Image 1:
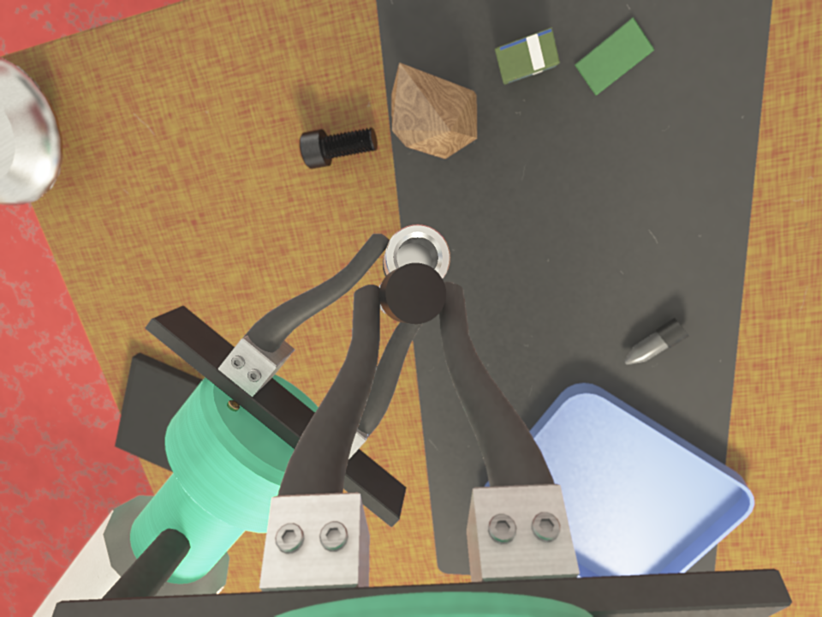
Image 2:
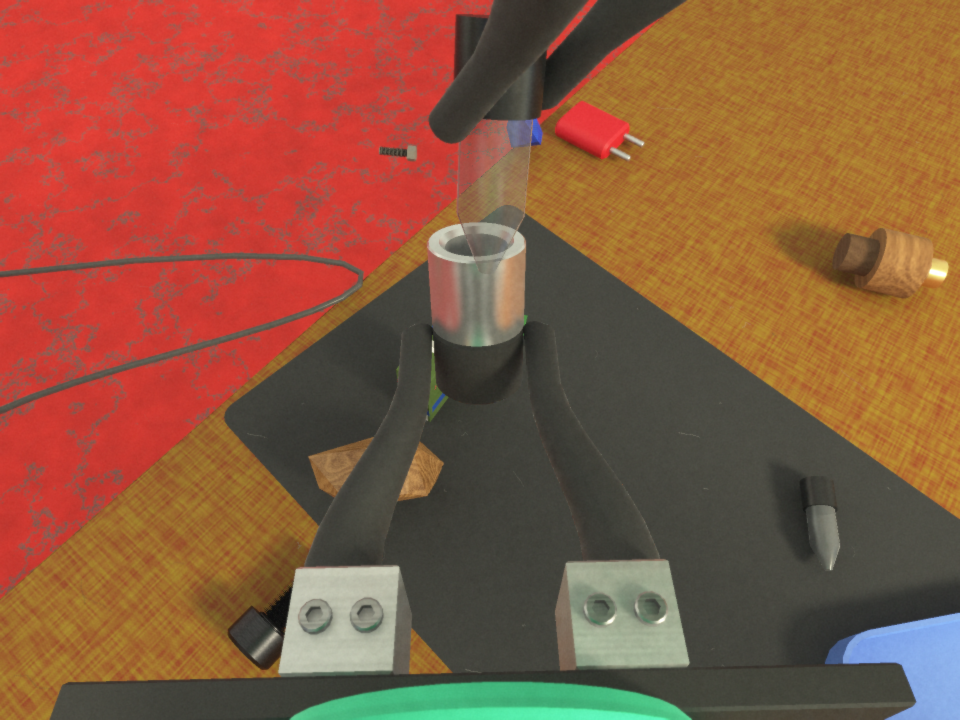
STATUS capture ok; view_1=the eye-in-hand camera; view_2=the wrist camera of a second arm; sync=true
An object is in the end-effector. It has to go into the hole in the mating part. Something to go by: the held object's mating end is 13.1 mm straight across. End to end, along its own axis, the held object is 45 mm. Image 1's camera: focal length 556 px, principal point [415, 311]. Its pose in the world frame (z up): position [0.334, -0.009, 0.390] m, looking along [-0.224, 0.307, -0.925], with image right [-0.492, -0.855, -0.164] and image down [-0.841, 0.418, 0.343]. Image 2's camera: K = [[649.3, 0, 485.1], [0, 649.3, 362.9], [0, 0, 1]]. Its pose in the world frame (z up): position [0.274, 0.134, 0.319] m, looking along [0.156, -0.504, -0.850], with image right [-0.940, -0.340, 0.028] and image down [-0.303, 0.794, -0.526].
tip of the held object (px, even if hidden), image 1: [391, 297]
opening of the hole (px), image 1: [417, 257]
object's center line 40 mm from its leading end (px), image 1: [412, 293]
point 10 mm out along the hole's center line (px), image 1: [420, 254]
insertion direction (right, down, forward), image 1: [-0.08, -0.01, 1.00]
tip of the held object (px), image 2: [486, 270]
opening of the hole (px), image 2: [476, 240]
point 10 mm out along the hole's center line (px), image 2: [475, 196]
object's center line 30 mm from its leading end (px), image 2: [496, 113]
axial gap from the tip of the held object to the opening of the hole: 0.3 mm
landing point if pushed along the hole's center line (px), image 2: [486, 272]
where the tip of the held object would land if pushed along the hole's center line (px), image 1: [391, 297]

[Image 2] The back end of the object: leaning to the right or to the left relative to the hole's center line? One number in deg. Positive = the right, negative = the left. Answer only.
4

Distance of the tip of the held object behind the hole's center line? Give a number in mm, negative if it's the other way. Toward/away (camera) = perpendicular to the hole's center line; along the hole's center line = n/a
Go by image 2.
-16.0

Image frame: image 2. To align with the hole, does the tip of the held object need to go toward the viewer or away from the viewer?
away

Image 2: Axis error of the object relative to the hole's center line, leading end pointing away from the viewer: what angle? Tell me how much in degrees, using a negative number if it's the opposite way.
-4

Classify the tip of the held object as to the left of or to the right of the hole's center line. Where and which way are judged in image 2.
right

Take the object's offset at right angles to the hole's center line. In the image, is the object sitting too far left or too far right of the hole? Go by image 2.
Right
